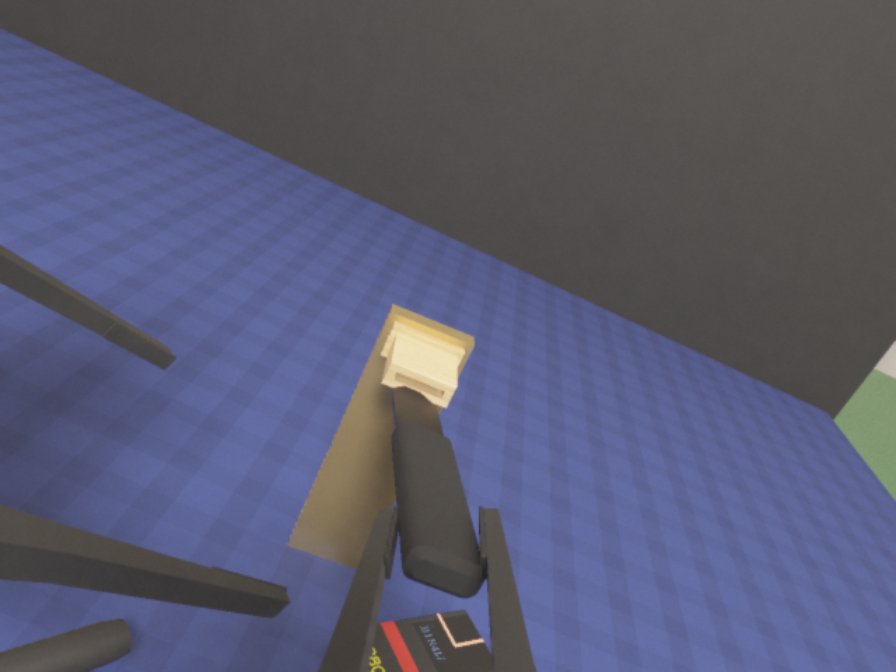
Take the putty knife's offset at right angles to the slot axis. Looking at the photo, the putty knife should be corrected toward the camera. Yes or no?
Yes
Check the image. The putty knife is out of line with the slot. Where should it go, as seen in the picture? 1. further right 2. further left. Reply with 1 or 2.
1
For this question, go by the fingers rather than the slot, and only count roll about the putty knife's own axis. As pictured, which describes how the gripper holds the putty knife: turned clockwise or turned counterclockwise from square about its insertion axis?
It's held turned clockwise from square.
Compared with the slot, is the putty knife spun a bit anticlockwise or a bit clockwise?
clockwise
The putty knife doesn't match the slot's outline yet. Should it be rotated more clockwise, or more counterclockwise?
It should be rotated more counterclockwise.
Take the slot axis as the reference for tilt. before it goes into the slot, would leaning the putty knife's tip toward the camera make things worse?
no
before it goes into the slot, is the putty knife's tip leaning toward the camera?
no
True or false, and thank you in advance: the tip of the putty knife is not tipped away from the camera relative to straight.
False
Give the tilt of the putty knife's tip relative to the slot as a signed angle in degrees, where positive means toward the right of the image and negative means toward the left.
-6.4°
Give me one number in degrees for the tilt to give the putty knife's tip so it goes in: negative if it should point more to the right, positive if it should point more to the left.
-6.4°
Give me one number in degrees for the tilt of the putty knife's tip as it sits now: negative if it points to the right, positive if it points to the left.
+6.4°
